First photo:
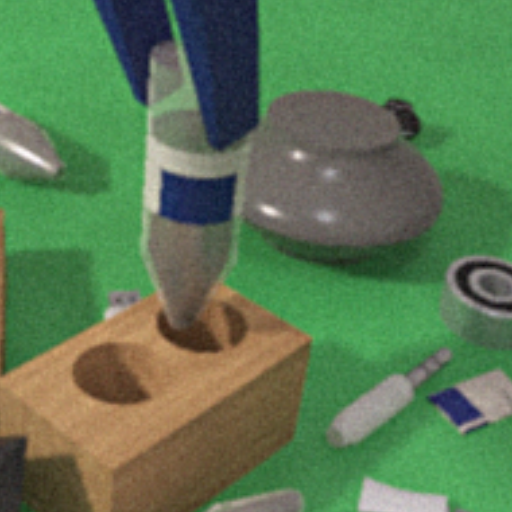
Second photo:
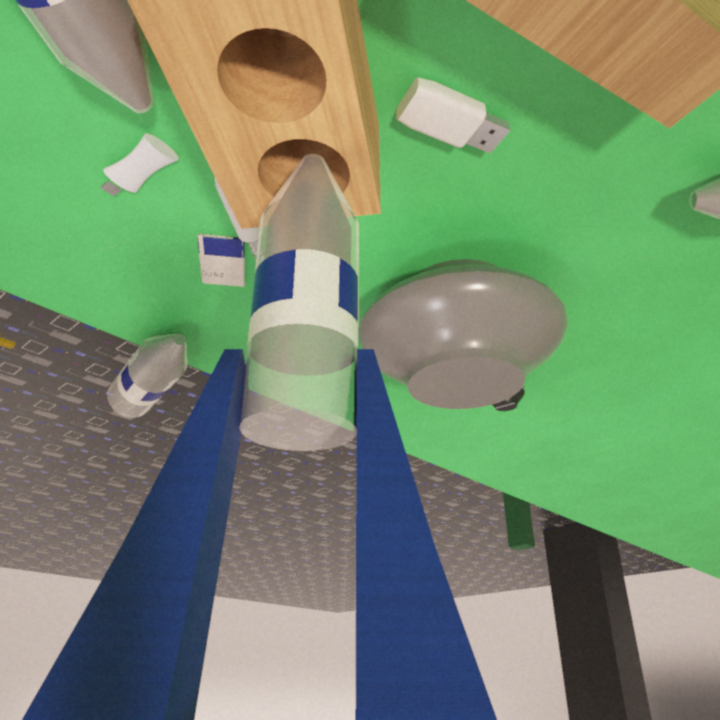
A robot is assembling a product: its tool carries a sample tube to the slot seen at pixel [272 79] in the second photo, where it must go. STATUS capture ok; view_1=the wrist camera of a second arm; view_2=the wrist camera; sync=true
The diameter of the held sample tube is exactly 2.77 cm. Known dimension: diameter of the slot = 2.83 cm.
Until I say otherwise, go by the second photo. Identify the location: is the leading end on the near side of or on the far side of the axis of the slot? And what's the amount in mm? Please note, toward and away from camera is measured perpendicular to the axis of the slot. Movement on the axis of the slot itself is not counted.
27 mm to the far side
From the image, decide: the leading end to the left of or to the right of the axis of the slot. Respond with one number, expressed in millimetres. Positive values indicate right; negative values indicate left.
13
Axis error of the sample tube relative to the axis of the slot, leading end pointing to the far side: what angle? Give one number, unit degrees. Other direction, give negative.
-1
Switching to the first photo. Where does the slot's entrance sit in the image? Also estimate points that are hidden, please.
(121, 372)
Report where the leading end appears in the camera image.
(181, 323)
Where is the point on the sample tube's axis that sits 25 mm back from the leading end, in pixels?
(188, 253)
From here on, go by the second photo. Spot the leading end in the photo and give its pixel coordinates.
(313, 162)
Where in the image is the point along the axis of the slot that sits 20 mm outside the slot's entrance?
(267, 133)
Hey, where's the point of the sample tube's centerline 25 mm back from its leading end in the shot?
(309, 228)
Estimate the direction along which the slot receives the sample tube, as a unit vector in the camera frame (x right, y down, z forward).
[0.00, -0.88, 0.48]
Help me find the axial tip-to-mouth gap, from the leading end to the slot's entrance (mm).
0
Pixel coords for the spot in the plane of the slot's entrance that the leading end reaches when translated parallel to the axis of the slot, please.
(313, 161)
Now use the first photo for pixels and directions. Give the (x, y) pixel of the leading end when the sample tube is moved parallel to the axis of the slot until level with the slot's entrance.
(181, 324)
